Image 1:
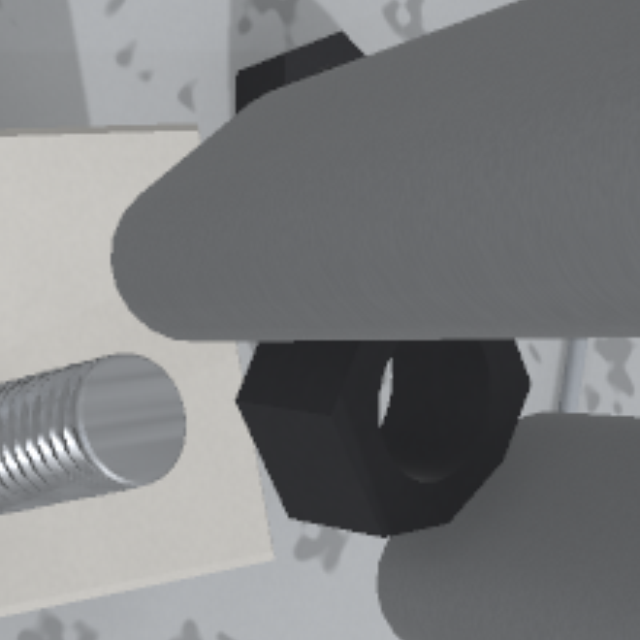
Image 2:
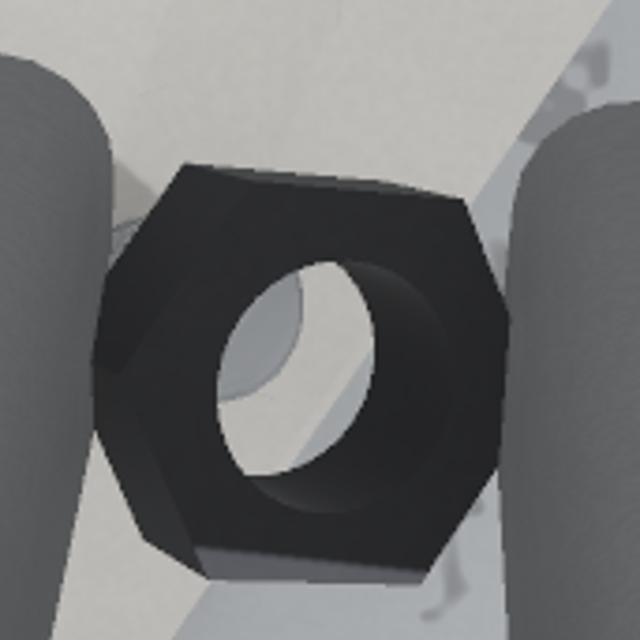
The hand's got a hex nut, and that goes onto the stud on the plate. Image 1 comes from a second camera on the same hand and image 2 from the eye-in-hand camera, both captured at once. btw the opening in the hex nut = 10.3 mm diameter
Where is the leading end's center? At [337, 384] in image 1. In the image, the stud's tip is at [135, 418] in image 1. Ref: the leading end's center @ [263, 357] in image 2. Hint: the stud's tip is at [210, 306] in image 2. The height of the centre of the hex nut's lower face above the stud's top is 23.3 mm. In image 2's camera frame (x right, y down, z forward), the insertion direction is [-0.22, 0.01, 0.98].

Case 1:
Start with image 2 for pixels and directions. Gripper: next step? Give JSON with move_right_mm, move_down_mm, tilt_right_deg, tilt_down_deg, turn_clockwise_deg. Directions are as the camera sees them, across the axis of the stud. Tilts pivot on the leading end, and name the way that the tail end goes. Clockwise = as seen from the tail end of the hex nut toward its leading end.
{"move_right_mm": 0.1, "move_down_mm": -1.7, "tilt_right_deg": -14, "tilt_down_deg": -6, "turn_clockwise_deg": 0}
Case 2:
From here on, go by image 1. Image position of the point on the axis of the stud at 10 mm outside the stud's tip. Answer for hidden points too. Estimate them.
[222, 398]
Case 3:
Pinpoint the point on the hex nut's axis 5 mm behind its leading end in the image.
[394, 393]
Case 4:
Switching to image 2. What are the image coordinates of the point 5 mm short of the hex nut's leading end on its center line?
[306, 374]
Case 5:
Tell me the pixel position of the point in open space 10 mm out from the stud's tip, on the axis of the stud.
[232, 310]
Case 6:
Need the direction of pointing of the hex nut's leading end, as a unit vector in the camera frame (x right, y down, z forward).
[-0.45, -0.11, 0.89]
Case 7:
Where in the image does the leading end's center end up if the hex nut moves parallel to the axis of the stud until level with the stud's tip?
[207, 340]
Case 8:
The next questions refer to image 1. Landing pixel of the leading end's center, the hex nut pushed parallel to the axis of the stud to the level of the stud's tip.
[120, 433]
